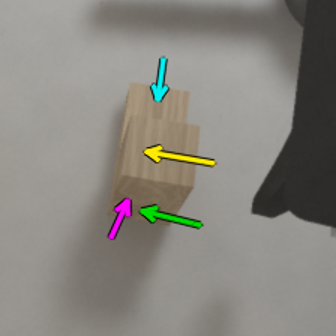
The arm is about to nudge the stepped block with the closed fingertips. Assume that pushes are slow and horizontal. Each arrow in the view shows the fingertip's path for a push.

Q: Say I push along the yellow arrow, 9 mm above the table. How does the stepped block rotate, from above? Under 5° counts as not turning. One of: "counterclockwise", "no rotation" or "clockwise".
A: counterclockwise
